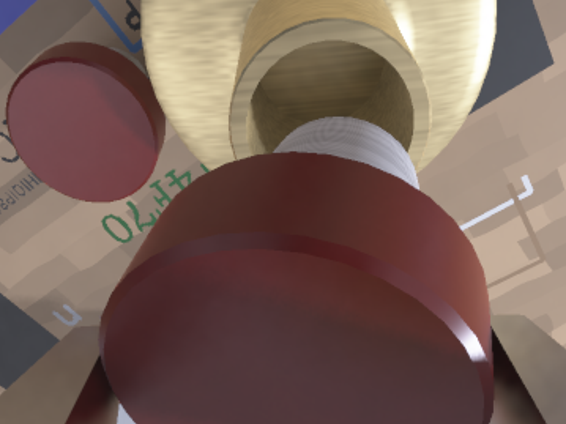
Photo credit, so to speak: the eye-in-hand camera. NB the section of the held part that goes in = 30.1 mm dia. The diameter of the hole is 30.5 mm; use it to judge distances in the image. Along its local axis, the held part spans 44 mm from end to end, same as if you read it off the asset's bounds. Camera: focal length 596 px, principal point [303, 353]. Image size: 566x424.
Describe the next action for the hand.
Swing the held part's tail end 12° right, pivoting on its leading end. Shift the held part 1.1 mm towards the camera. Then push it straight in.
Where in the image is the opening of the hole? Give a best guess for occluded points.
[330, 131]
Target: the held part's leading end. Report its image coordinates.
[341, 190]
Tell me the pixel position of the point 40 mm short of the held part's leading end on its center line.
[294, 377]
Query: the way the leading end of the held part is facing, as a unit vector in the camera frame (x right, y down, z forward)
[0.17, -0.71, 0.69]
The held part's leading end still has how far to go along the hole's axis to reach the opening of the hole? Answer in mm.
20.9 mm
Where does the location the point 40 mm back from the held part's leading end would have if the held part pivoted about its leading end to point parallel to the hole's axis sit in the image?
[366, 366]
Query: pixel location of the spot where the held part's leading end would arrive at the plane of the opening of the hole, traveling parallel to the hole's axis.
[333, 137]
